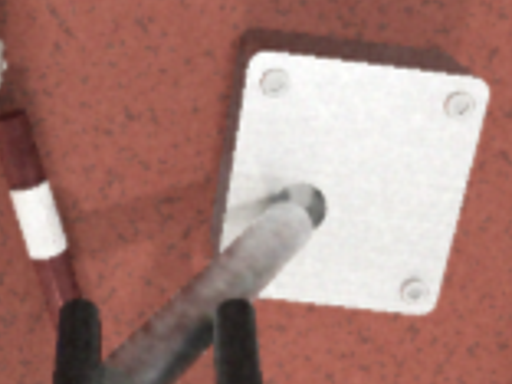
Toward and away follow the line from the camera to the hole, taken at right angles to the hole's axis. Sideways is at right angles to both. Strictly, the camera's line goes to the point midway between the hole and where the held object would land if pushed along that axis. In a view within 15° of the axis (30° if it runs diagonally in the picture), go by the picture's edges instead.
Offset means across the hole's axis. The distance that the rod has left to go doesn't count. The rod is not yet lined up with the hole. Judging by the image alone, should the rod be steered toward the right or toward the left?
Toward the right
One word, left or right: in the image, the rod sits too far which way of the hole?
left
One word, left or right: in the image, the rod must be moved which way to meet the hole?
right
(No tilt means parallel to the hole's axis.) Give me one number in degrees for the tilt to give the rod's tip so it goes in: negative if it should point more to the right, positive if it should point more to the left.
+29°
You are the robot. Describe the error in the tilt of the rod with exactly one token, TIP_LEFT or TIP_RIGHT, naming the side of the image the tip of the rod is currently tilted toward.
TIP_RIGHT
